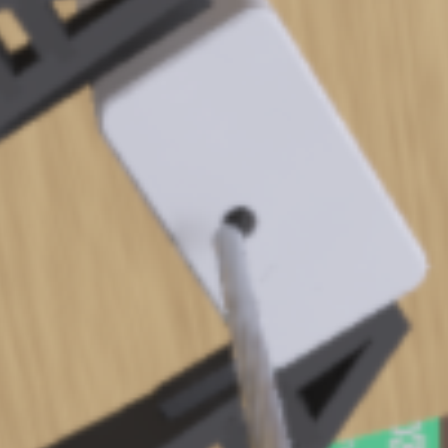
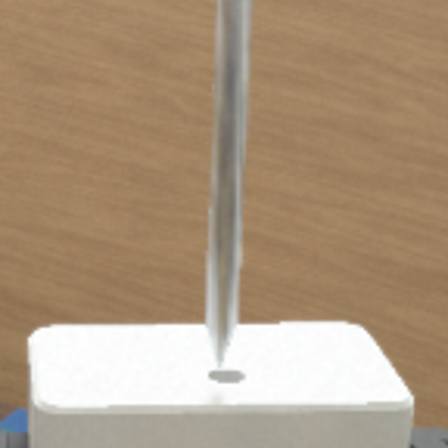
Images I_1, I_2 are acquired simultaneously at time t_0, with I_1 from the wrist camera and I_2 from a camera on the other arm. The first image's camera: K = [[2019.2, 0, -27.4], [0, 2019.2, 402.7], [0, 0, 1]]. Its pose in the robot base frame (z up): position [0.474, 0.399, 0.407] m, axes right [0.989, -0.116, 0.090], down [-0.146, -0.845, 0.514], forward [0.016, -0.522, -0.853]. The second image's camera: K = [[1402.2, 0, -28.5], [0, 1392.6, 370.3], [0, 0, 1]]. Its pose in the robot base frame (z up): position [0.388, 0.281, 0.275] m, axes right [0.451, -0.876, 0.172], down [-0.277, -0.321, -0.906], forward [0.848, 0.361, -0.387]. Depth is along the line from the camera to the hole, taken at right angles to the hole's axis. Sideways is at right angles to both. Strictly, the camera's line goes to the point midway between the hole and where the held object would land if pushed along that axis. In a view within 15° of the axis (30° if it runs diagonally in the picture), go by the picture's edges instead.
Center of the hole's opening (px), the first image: x=239, y=223
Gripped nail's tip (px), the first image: x=224, y=226
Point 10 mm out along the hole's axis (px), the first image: x=250, y=254
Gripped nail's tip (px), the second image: x=219, y=366
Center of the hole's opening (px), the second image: x=227, y=376
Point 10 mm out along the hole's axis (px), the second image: x=233, y=272
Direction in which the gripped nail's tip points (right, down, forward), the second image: [0.04, 0.91, 0.42]
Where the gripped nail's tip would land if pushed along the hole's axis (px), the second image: x=218, y=381
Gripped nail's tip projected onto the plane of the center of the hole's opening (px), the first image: x=223, y=222
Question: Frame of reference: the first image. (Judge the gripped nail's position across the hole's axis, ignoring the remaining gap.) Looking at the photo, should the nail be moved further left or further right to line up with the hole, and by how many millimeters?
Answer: Further right, 1 mm
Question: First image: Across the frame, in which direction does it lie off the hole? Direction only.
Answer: left
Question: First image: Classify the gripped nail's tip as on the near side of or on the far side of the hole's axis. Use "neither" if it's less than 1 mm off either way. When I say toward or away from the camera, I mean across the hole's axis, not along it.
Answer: neither
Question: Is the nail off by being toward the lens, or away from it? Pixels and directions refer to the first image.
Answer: Toward the lens, 1 mm.
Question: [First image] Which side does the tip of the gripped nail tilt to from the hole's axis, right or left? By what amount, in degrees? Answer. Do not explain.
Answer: 2° right
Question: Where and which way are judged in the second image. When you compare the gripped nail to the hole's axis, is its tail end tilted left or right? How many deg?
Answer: 1° left
